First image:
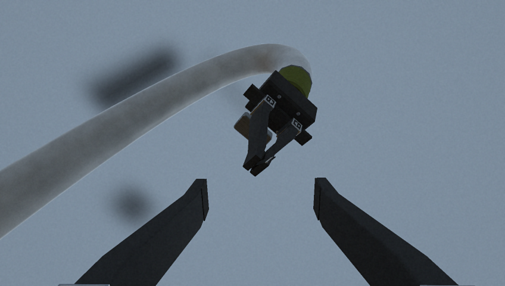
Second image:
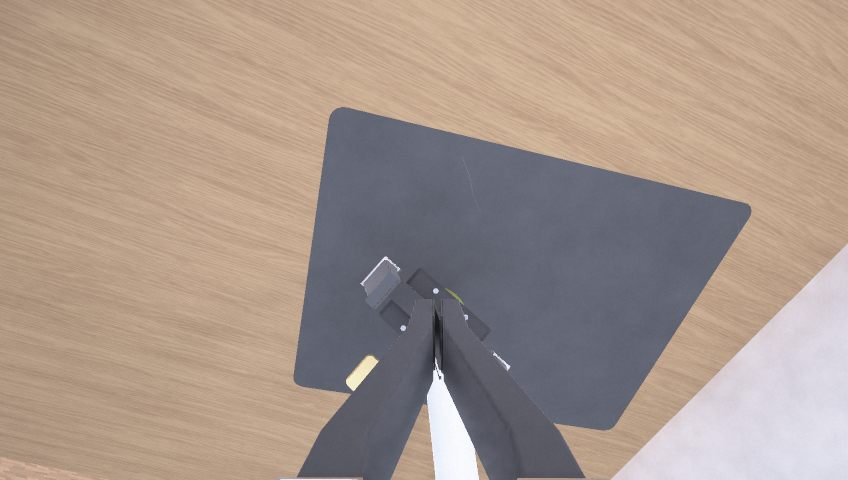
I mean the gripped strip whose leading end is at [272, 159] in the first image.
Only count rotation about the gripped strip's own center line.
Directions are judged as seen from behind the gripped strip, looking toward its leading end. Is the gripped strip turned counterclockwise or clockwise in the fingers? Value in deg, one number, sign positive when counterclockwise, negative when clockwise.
15

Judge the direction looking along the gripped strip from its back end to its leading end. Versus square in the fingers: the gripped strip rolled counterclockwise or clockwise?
counterclockwise

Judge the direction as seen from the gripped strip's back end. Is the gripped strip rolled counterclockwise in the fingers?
yes

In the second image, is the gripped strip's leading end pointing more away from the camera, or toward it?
away
